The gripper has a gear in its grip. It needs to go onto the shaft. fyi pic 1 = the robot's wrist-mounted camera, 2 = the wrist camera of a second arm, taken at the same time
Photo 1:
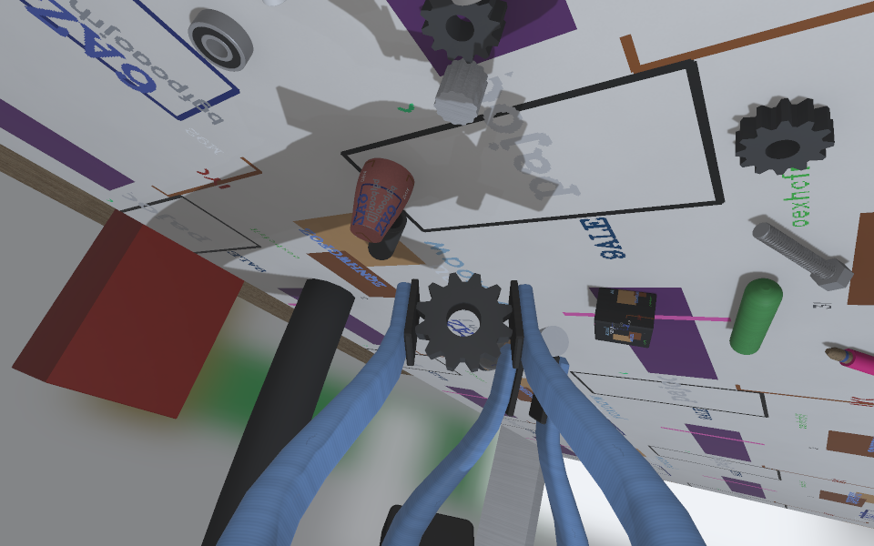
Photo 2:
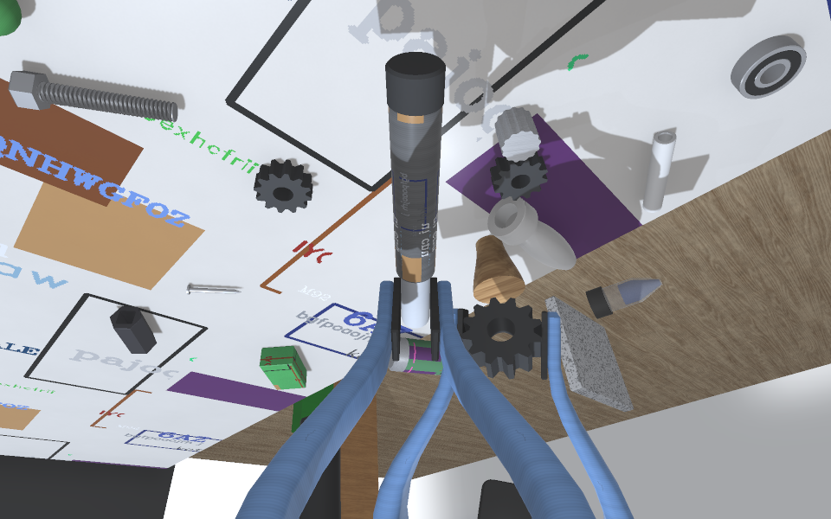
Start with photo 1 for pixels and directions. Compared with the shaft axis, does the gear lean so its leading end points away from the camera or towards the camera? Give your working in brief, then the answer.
Leading end at (463, 325)
10 mm back along its center line: (463, 318)
If it were straight, that would be at (471, 321)
The difference has a component of 5.8 px towards the camera
At about 3.55 px/mm, that's 5.8 / 3.55 = 1.6 mm
Its rear end leans asin(1.6 / 10) = 9° that way, so its leading end points away from the camera
Final answer: Away

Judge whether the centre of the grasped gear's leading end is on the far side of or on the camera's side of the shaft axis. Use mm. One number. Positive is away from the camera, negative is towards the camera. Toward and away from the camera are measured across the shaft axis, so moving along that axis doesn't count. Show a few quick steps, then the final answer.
Photo 1: leading end at (463, 325), shaft at (554, 340)
Photo 2: leading end at (501, 329), shaft at (415, 316)
Let g be the gap along the axis, d the offset away from photo 1's camera, and s the offset downward in photo 1
s ≈ -13.6 mm
In photo 1 it looks -23.8 mm out along the axis: 0.39 g + 0.91 d + 0.11 s = -23.8
In photo 2 it looks 4.1 mm out along the axis: 0.59 g - 0.45 d + 0.67 s = 4.1
Solving: g = 2.8 mm, d = -25.7 mm
Final answer: -25.7

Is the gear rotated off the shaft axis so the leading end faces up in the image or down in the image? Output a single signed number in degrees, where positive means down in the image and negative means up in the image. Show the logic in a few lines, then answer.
Leading end at (463, 325)
10 mm back along its center line: (463, 318)
If it were straight, that would be at (471, 321)
The difference has a component of 4.8 px up in the image
At about 3.68 px/mm, that's 4.8 / 3.68 = 1.3 mm
Its rear end leans asin(1.3 / 10) = 7° that way, so its leading end points down in the image
Final answer: +7

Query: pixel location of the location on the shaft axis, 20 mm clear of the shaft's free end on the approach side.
(583, 333)

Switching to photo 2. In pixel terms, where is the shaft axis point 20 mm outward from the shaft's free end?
(415, 348)

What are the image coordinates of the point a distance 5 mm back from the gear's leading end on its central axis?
(501, 336)

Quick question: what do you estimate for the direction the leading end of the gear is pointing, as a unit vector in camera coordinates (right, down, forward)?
[-0.21, -0.66, -0.72]

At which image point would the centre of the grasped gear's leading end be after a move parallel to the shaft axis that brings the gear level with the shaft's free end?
(502, 324)

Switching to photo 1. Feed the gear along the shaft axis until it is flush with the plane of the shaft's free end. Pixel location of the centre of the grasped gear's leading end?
(461, 327)
